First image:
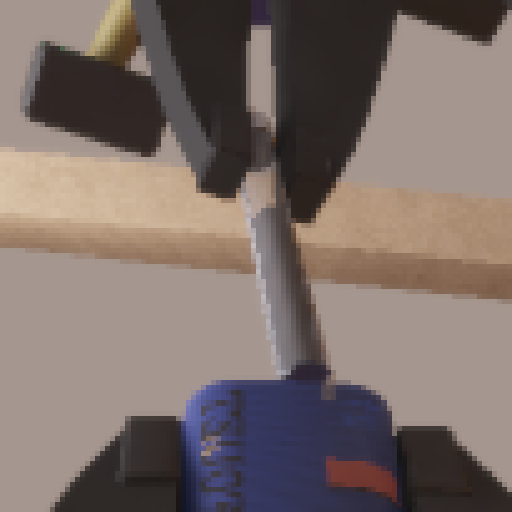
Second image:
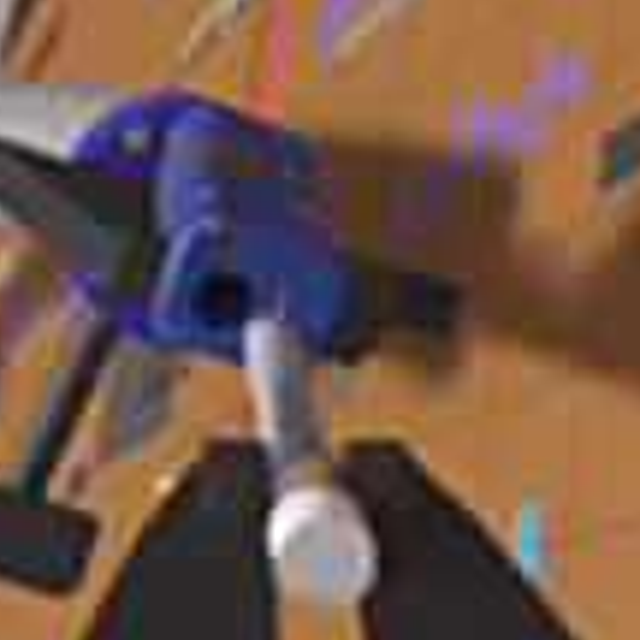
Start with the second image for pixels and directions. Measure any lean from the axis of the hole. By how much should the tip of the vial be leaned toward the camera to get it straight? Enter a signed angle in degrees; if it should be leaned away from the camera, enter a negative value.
11.2°
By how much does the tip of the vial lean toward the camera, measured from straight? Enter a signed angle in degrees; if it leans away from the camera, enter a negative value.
-11.2°
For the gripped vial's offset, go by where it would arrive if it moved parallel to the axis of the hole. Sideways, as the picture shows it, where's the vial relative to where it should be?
Too far right
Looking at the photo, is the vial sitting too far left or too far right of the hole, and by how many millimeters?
Too far right, 7 mm
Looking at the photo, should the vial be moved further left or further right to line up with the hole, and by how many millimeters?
Further left, 7 mm
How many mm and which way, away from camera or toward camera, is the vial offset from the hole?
3 mm away from the camera.
